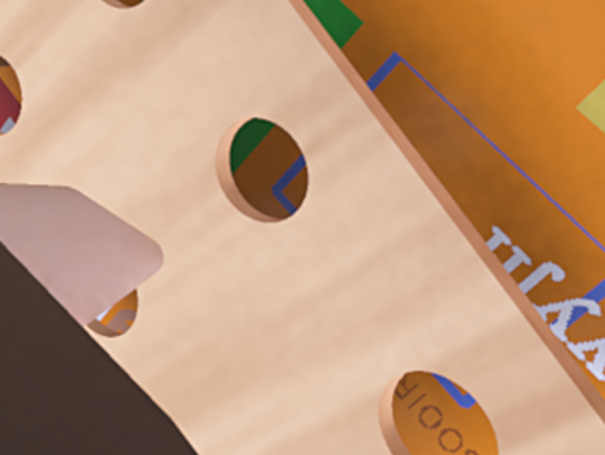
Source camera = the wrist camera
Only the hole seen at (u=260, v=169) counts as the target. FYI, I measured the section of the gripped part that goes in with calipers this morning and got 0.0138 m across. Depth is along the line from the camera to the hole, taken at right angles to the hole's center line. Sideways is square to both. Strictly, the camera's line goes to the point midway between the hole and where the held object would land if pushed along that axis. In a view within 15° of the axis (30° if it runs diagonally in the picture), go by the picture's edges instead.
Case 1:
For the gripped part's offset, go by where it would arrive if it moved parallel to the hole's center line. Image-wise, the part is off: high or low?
Low

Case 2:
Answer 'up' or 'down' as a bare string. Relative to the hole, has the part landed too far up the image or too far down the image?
down

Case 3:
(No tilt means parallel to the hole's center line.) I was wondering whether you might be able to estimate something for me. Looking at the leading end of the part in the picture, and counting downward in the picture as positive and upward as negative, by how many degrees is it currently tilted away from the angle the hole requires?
+10°

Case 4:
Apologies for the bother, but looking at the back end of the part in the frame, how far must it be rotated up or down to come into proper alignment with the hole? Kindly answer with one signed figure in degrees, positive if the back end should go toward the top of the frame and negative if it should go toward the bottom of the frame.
-10°

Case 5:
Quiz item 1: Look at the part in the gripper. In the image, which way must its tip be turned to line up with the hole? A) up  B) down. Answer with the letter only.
A

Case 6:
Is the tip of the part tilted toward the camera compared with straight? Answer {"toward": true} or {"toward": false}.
{"toward": true}

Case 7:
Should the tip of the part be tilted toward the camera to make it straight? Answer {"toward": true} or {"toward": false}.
{"toward": false}

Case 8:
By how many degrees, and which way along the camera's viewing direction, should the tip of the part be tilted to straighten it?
2° away from the camera

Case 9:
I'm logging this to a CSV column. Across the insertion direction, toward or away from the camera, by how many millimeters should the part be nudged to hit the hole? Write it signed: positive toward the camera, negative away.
-14.3

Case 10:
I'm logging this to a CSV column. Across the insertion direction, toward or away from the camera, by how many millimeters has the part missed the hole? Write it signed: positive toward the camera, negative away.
14.3
